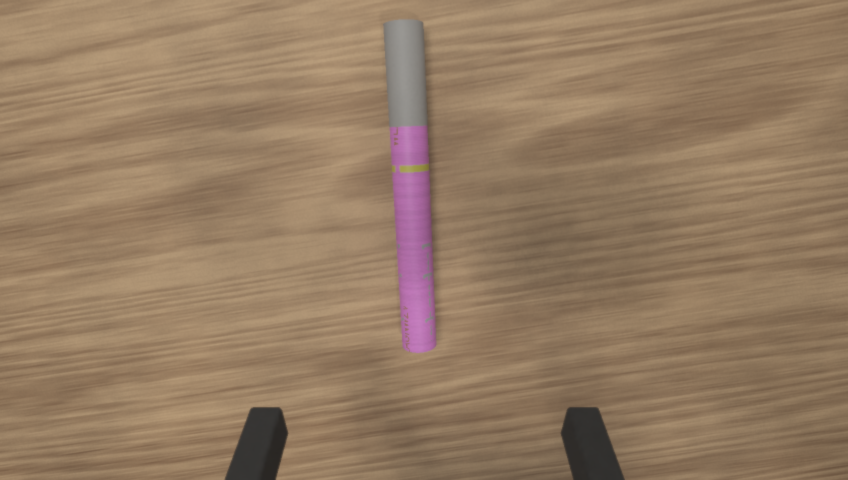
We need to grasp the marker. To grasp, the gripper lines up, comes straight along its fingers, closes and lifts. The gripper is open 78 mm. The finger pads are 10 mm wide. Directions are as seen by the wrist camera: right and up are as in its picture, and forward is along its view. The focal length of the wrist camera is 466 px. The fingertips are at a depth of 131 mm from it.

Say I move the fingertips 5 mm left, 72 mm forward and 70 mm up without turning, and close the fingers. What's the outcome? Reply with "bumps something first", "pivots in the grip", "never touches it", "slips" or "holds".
holds

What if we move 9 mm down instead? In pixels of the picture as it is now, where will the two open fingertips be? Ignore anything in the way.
(285, 454) and (563, 453)
